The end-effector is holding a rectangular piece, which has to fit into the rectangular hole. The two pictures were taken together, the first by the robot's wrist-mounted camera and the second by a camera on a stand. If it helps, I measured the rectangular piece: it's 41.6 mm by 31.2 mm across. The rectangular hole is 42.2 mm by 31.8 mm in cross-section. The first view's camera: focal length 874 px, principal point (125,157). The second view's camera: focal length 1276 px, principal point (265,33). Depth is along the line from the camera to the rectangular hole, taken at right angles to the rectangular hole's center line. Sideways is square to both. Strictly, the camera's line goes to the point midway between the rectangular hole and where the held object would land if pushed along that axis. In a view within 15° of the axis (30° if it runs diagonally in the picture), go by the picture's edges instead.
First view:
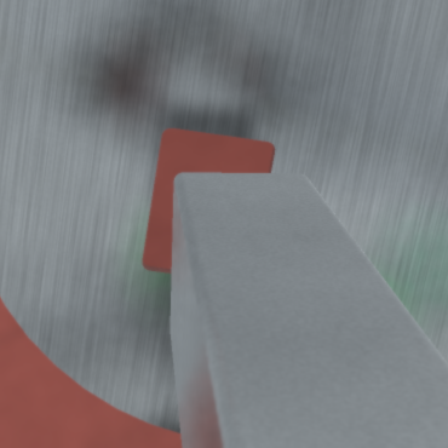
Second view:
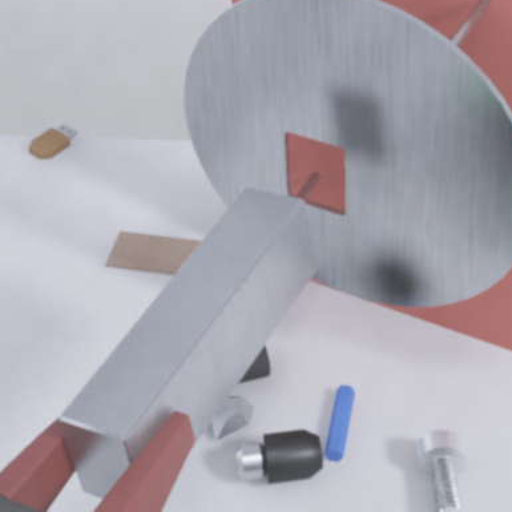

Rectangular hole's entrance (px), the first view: (207,207)
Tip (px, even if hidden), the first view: (237,257)
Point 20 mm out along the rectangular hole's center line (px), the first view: (214,230)
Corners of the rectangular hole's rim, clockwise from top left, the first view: (163,126), (276,142), (250,284), (140,269)
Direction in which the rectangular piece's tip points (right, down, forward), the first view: [0.00, -0.24, 0.97]
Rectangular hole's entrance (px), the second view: (315,174)
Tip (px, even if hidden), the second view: (281,228)
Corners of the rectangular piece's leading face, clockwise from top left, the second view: (246,187), (303,199), (316,268), (260,255)
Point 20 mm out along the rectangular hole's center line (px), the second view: (296,199)
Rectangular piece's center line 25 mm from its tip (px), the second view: (255,263)
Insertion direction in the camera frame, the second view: [0.47, -0.51, 0.72]
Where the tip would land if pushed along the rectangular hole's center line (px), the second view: (321,174)
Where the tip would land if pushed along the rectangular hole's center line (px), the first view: (220,205)
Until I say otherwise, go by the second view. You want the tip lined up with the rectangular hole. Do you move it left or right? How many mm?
3 mm left
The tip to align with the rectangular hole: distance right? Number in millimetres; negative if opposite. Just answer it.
-3
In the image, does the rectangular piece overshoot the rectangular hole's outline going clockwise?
No.
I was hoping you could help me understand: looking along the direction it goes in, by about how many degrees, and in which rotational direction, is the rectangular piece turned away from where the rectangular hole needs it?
8° counterclockwise
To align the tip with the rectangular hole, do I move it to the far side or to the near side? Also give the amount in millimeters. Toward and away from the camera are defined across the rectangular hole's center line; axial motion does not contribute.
2 mm to the far side
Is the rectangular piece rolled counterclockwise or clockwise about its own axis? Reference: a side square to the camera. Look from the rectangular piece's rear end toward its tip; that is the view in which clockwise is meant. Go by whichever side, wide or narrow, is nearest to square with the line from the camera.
Counterclockwise
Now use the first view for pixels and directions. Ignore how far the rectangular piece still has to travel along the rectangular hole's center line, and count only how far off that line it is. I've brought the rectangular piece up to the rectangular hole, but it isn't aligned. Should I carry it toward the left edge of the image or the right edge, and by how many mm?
The left edge, 4 mm
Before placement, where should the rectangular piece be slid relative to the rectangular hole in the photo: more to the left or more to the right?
It should be slid more to the left.
